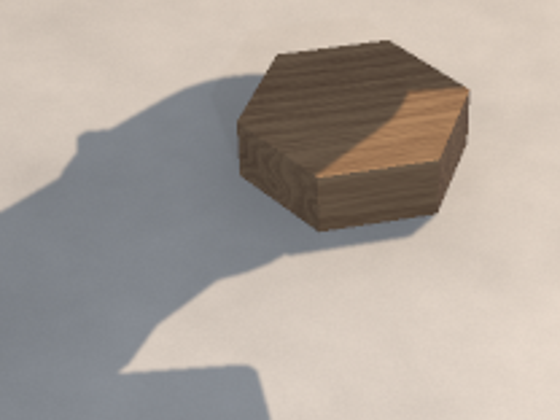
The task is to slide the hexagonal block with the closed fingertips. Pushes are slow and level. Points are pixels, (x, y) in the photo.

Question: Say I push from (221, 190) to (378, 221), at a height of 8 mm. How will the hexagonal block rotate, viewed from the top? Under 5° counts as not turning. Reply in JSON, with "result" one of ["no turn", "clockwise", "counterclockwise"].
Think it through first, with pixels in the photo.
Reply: In the photo, it goes mostly right.
The center of mass is at (355, 132). Projected to the push's height, it's at (355, 137).
The push's line passes below the center of mass.
Pushing right, below the center of mass, turns it counterclockwise.
Answer: {"result": "counterclockwise"}
